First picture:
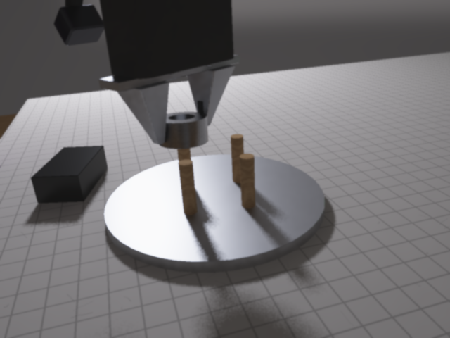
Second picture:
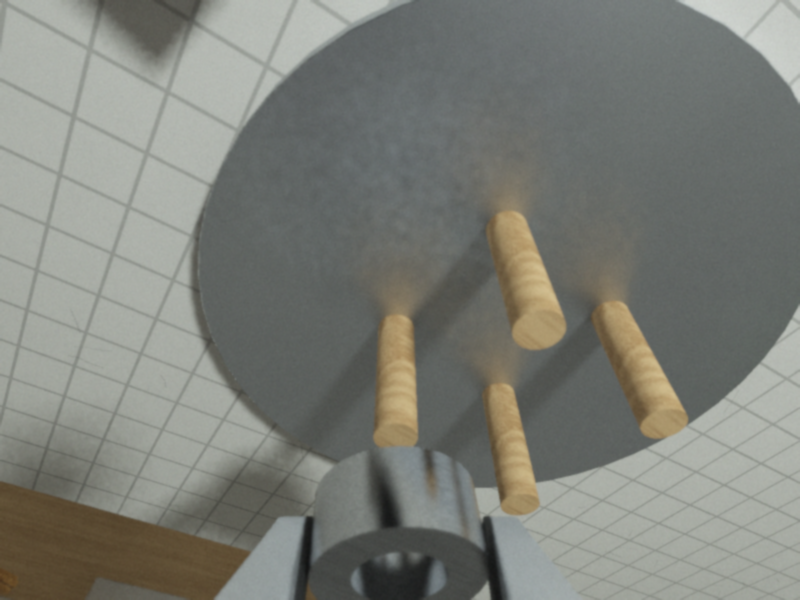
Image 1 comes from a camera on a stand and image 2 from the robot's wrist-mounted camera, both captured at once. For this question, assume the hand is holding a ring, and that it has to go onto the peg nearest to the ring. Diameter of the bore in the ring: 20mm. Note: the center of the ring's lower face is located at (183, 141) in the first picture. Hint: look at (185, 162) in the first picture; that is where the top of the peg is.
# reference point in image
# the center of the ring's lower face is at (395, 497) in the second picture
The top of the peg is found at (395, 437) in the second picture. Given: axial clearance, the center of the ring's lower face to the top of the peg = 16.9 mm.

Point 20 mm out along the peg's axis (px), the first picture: (182, 137)
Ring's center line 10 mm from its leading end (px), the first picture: (182, 128)
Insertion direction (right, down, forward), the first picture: [0.05, 0.91, 0.41]
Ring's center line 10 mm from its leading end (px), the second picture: (397, 537)
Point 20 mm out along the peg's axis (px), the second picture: (395, 508)
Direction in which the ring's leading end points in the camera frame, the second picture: [-0.06, -0.58, 0.82]
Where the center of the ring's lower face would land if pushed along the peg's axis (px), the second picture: (395, 439)
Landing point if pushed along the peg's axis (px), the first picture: (185, 162)
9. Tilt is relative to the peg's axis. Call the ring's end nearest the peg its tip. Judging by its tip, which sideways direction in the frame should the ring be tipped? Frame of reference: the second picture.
Right
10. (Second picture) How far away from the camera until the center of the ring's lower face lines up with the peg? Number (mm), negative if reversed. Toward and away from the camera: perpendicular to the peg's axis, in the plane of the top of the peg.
-0.5
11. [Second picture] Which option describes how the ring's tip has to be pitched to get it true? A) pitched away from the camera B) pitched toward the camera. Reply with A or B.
B
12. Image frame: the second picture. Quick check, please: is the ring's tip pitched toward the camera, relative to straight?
No
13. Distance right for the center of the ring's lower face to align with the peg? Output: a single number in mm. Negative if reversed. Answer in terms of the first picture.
-0.3
